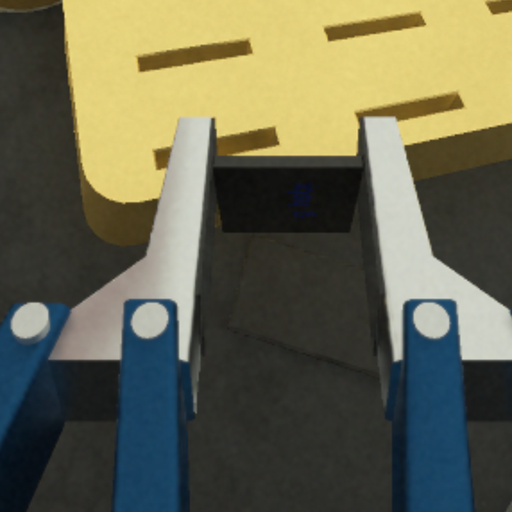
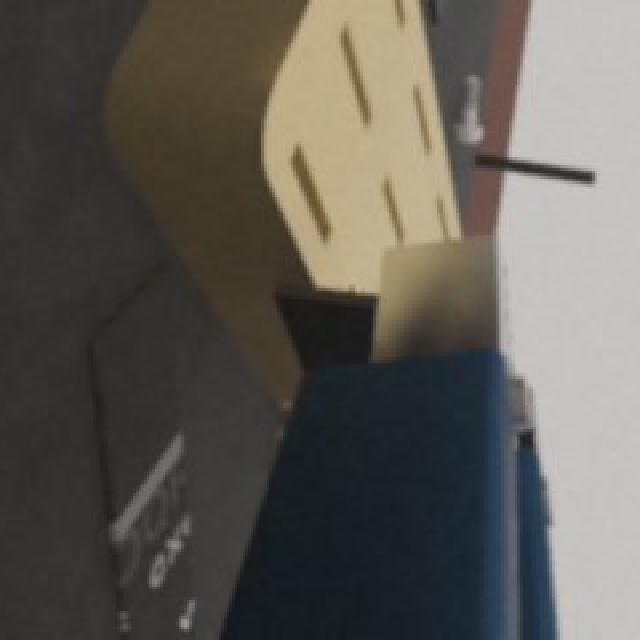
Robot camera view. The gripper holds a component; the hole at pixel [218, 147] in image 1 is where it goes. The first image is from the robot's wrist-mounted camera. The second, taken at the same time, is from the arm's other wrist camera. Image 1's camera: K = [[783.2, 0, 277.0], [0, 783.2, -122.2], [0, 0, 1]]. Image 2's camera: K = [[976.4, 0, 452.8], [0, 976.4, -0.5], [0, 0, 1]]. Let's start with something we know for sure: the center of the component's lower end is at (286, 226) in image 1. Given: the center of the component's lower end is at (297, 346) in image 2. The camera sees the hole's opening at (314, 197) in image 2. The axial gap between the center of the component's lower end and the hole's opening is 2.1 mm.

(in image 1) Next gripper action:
Tilt the component's back end 8° right and 6° away from the camera, pivoting on its leading end. Turn it 16° counterclockwise, as seen from its back end. Shift the component 17.5 mm left and 11.2 mm away from the camera. Then guide it straight in.
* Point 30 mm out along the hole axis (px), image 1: (236, 71)
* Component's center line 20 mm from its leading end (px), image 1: (287, 188)
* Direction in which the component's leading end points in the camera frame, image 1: [0.00, 0.66, 0.75]
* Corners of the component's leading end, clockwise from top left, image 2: (277, 281), (321, 394), (315, 406), (270, 293)
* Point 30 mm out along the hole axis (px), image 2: (513, 231)
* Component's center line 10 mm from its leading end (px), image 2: (361, 356)
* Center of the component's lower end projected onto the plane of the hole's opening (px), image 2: (283, 343)
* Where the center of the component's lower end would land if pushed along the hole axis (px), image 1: (284, 231)
